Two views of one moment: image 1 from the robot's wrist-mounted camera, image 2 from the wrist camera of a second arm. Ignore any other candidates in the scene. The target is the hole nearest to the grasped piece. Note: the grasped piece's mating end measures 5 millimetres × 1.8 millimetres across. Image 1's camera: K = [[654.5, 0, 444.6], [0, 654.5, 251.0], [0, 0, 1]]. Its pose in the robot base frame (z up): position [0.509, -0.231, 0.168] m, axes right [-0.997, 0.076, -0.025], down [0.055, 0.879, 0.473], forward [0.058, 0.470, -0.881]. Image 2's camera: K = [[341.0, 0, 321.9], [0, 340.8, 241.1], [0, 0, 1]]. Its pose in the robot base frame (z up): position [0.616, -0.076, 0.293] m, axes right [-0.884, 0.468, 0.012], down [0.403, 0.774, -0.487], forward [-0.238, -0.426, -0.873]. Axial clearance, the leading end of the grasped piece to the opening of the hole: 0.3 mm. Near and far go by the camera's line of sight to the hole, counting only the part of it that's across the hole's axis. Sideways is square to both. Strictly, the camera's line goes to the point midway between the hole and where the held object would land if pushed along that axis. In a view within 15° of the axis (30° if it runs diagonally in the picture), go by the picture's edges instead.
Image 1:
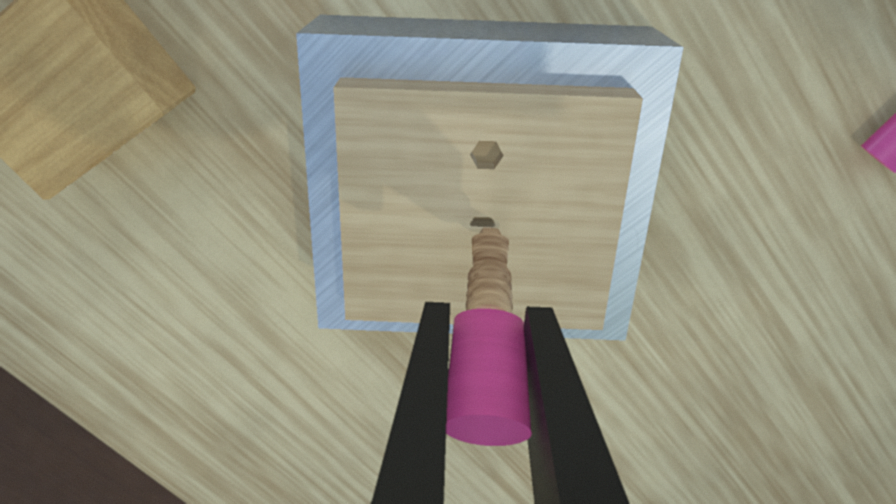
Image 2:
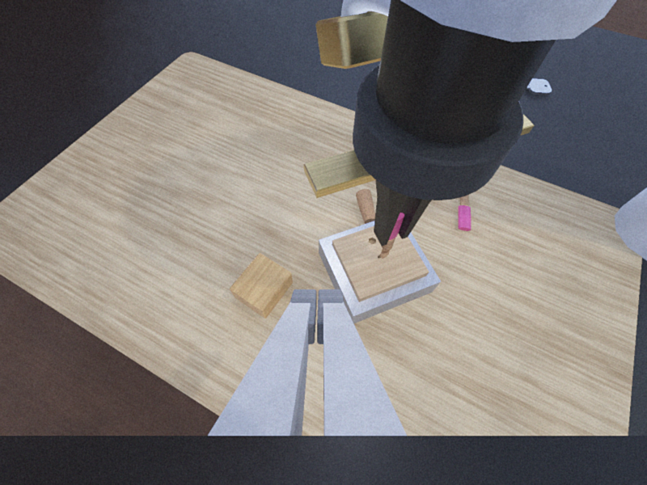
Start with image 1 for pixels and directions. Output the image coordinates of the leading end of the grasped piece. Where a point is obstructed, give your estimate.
[490, 231]

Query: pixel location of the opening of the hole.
[482, 222]

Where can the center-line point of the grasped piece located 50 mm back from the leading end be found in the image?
[488, 370]

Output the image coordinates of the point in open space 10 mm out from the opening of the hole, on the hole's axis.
[483, 243]

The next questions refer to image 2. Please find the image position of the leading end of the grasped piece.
[383, 257]

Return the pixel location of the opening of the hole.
[380, 256]

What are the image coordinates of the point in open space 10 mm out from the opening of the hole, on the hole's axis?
[382, 250]

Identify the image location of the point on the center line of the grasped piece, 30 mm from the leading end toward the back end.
[388, 240]

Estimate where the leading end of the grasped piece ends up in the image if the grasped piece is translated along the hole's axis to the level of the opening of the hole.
[383, 257]

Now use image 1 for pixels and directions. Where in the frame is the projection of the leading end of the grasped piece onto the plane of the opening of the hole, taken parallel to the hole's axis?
[490, 230]

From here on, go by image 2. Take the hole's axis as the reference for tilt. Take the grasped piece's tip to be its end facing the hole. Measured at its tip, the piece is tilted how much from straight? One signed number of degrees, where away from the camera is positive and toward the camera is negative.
+2°

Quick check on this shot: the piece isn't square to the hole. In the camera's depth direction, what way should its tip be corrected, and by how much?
Toward the camera, 2°

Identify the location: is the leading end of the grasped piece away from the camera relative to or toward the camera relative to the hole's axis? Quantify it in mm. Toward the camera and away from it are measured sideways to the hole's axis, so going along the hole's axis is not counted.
0.0 mm

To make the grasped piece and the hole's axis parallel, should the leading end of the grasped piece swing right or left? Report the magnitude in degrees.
left, 2°

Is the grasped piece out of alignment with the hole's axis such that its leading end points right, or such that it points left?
right
